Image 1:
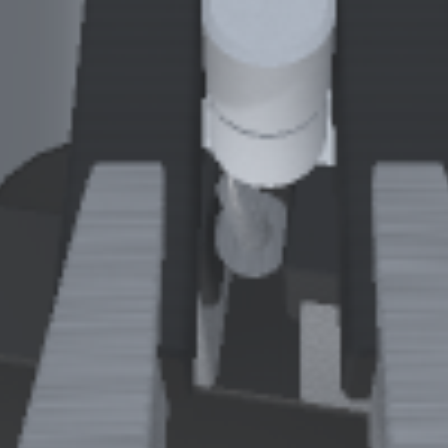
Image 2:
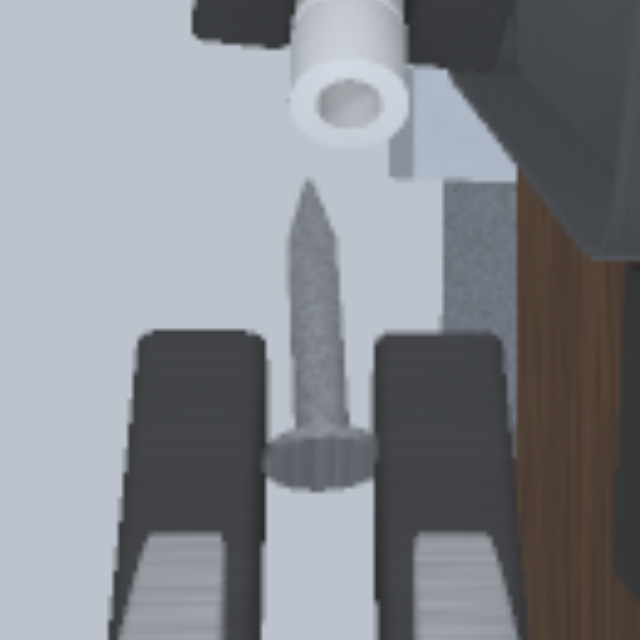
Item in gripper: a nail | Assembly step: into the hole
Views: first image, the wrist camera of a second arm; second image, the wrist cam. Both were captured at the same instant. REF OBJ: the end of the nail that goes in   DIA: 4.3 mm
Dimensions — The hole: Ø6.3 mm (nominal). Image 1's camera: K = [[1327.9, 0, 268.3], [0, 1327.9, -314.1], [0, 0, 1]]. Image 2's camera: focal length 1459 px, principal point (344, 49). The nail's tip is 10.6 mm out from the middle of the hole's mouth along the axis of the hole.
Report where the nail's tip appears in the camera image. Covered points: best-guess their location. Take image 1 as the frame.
(231, 172)

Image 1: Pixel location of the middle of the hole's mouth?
(267, 129)

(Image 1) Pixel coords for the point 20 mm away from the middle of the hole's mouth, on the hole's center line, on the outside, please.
(267, 213)

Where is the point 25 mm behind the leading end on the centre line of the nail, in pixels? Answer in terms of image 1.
(252, 230)

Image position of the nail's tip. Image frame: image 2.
(308, 180)

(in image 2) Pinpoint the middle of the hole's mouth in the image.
(349, 104)

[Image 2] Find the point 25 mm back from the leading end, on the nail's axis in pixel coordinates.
(322, 437)

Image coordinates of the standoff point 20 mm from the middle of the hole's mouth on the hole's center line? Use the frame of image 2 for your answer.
(351, 259)

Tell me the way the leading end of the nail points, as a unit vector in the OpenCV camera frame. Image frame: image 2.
[-0.06, -0.75, 0.66]

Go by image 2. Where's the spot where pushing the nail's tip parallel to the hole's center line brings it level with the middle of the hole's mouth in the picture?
(310, 103)

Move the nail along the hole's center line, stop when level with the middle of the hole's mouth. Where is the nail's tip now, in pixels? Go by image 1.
(229, 125)

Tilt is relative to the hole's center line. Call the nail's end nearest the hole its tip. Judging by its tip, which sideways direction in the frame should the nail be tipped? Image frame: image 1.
Right

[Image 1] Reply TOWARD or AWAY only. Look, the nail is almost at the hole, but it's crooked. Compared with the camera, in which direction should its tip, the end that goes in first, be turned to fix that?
AWAY

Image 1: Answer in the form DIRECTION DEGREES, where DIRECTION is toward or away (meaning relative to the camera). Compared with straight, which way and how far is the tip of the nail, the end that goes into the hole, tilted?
toward 9
